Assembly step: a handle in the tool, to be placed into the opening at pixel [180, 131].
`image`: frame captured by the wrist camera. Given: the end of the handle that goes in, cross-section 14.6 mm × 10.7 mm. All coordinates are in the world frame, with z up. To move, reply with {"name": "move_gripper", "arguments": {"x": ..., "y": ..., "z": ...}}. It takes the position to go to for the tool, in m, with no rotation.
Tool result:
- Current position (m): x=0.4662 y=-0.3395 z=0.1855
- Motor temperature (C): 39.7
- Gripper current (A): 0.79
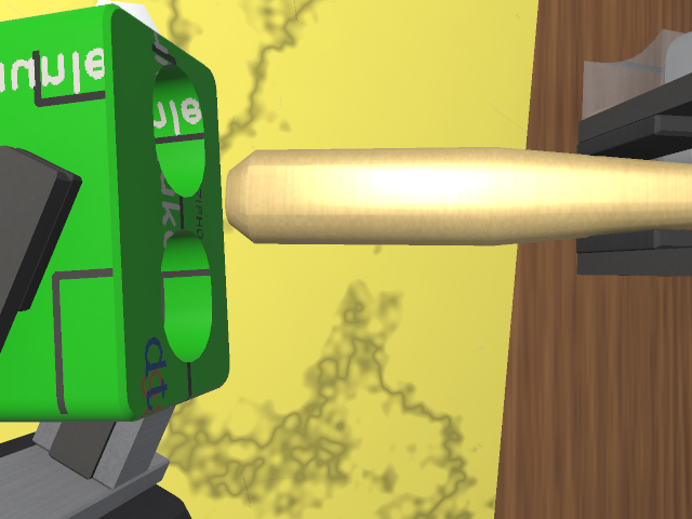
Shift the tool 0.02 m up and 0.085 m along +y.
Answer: {"name": "move_gripper", "arguments": {"x": 0.4662, "y": -0.2545, "z": 0.2055}}

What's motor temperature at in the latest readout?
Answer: 39.7 C
